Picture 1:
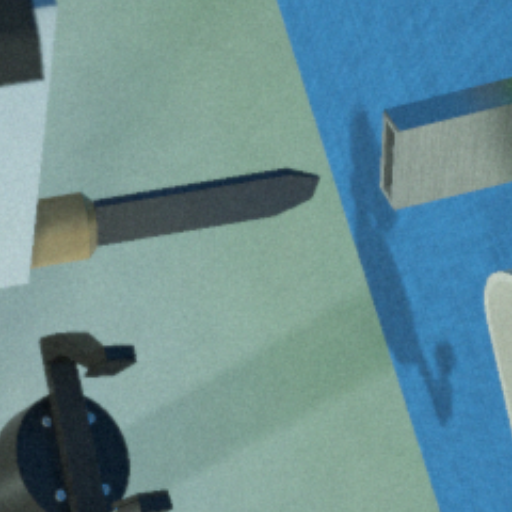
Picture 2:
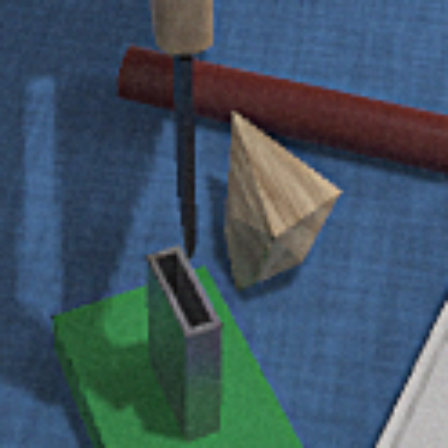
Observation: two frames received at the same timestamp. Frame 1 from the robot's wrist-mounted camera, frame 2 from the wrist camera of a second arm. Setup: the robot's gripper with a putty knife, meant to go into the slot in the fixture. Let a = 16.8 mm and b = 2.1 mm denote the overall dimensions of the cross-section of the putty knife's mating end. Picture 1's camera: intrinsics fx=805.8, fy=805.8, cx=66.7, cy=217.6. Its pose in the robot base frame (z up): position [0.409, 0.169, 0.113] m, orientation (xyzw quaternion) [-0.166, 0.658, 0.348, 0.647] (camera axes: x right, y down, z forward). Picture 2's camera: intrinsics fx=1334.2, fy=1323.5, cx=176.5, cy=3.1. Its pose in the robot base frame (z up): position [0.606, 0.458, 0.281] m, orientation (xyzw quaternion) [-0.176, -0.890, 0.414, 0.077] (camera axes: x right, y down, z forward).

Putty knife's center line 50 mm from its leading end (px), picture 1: (96, 224)
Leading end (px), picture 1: (315, 186)
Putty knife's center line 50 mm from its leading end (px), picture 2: (182, 37)
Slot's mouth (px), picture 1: (388, 161)
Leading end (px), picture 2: (187, 245)
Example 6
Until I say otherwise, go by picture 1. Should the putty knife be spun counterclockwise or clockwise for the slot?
Counterclockwise
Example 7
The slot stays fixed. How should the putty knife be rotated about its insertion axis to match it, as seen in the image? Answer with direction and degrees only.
counterclockwise 16 degrees
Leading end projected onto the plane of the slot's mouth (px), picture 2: (187, 296)
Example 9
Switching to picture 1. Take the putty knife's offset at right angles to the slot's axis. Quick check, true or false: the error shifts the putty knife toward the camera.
False
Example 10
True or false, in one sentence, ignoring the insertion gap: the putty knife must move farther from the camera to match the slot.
False, it must not move farther from the camera.
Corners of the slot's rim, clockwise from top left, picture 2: (155, 258), (176, 251), (211, 320), (190, 327)
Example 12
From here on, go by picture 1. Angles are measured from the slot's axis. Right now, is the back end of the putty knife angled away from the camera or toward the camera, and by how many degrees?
Toward the camera, 8 degrees
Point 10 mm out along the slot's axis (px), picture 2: (182, 258)
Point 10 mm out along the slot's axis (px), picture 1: (343, 172)
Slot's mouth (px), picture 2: (183, 288)
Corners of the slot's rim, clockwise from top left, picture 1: (385, 120), (394, 133), (390, 199), (382, 186)
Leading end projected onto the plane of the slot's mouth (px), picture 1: (387, 169)
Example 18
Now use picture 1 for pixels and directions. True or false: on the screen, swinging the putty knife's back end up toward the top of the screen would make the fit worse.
True
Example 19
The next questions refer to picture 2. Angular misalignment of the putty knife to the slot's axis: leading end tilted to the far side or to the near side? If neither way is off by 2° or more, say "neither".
Near side
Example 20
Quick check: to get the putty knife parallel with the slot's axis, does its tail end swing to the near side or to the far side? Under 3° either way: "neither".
Near side
